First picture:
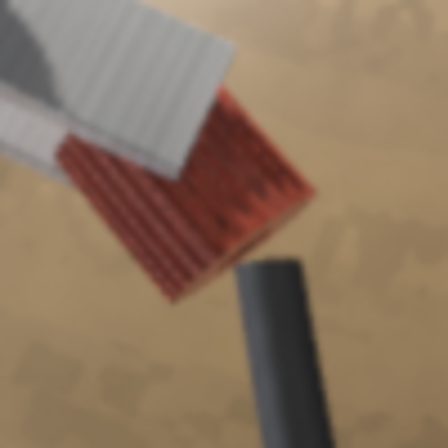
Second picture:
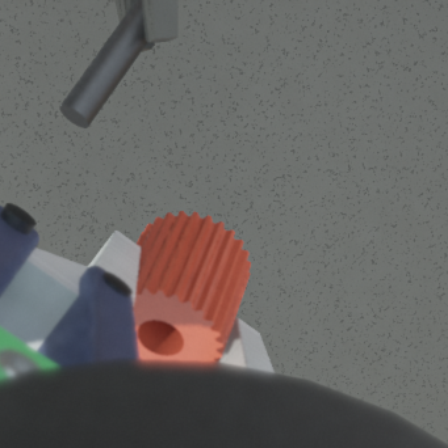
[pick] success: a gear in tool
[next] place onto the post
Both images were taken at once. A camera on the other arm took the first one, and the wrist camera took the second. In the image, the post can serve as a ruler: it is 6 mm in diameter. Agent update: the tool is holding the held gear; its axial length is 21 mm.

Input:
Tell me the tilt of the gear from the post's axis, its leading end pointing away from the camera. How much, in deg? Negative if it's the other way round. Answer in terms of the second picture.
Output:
31
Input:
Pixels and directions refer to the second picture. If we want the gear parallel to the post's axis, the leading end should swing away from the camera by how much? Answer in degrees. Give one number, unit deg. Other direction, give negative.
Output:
-31
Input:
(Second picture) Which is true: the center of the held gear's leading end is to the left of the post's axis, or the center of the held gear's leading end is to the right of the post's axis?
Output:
right
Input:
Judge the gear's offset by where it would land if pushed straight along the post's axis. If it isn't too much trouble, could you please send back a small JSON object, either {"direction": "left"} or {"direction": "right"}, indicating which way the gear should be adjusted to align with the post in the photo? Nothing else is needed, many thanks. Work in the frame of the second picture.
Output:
{"direction": "left"}
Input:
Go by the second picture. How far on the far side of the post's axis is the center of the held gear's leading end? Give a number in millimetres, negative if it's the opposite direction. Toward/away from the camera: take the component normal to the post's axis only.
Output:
5.7
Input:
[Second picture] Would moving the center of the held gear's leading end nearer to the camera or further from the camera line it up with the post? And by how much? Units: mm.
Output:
nearer, 5.7 mm
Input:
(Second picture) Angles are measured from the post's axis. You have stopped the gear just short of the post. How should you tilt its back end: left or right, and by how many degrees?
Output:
Left, 4°
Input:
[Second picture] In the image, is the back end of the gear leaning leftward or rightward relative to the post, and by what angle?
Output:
Rightward, 4°
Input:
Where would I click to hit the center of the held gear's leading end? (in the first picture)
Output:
(245, 249)
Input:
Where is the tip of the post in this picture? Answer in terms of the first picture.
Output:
(267, 263)
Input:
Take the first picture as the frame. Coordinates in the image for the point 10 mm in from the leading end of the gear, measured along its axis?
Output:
(188, 183)
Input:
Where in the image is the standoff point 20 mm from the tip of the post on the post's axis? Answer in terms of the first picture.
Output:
(235, 57)
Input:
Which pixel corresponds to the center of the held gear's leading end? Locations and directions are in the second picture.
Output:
(194, 258)
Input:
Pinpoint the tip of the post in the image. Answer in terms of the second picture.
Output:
(74, 116)
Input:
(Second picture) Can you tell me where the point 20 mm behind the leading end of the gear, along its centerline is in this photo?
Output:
(162, 332)
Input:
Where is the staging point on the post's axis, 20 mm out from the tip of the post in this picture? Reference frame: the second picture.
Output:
(9, 207)
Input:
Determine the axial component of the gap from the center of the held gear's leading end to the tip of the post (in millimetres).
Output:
7.2 mm
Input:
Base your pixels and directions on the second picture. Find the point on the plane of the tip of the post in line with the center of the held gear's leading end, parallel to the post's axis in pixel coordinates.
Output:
(214, 227)
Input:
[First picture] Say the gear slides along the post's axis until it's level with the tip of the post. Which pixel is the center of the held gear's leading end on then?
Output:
(255, 309)
